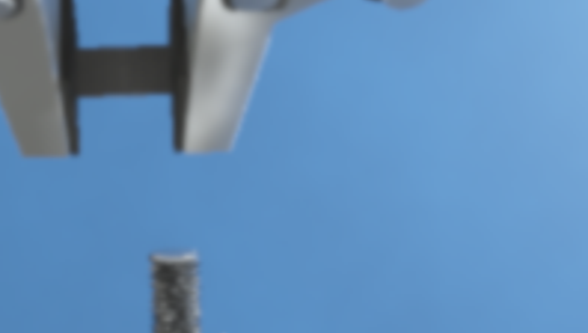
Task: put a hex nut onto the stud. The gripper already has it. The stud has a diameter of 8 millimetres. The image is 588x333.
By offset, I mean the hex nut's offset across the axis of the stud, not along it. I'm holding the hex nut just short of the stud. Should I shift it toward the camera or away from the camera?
I should shift it away from the camera.
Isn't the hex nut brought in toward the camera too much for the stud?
Yes
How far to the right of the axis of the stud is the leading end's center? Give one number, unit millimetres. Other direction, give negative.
-6.5
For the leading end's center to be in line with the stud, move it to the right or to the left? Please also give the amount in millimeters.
Right, 6.5 mm
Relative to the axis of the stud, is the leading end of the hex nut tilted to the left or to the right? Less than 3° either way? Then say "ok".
ok
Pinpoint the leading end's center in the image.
(124, 95)
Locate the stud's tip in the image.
(174, 252)
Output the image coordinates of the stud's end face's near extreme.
(174, 257)
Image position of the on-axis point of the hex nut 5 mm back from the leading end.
(123, 59)
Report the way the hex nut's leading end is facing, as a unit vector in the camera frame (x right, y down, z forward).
[0.03, 1.00, 0.07]
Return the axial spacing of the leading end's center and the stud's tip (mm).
23.8 mm
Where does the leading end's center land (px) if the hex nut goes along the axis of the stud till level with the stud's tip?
(130, 263)
